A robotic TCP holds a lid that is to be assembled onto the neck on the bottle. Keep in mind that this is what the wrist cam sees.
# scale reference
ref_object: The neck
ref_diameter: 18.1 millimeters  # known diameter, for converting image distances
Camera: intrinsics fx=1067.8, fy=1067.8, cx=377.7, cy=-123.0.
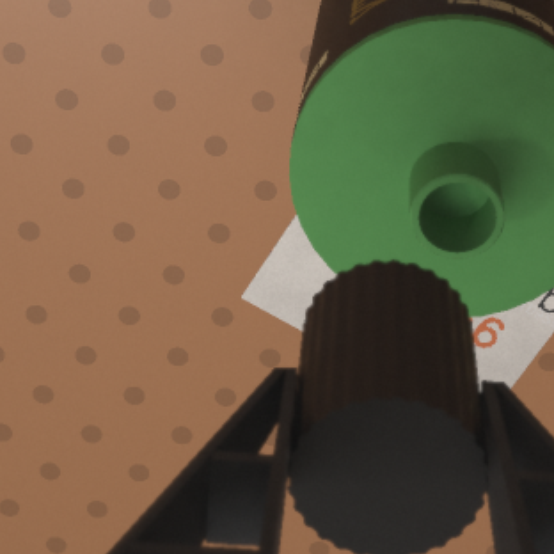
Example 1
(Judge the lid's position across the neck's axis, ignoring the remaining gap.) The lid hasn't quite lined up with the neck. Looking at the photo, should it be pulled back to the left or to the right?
It should be pulled back to the right.
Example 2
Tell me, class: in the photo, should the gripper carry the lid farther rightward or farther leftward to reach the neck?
It should carry it farther rightward.
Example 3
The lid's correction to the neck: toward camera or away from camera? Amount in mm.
Away from camera, 7.8 mm.
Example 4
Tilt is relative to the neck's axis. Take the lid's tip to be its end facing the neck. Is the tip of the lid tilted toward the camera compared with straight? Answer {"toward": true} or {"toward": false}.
{"toward": true}
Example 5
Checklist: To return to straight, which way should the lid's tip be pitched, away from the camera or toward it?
The tip should be pitched 3° away from the camera.
